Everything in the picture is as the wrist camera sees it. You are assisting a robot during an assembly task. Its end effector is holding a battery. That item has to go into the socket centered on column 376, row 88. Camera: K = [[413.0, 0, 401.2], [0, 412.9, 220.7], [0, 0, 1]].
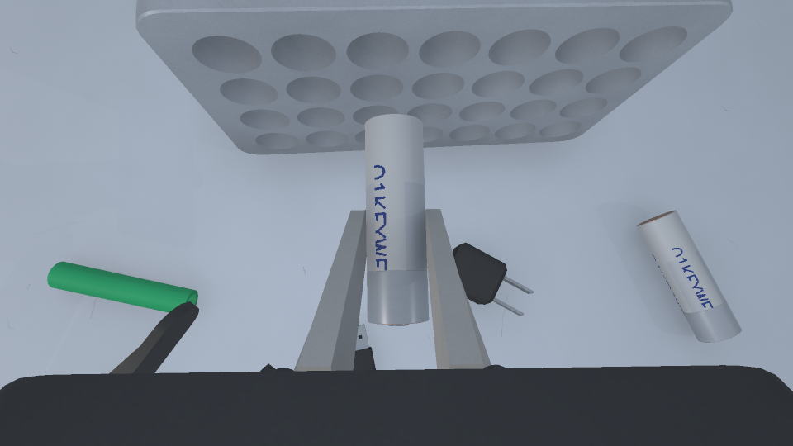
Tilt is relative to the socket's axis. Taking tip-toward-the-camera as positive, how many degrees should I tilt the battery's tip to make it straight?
-3 degrees
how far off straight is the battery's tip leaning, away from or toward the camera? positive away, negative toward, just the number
-3°
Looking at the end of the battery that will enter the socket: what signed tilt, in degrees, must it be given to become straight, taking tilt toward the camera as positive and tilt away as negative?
-3°
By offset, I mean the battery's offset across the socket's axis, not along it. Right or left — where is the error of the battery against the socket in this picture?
Right
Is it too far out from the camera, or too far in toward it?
Too far in toward the camera, 12.5 mm.
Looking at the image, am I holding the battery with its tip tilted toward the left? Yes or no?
No
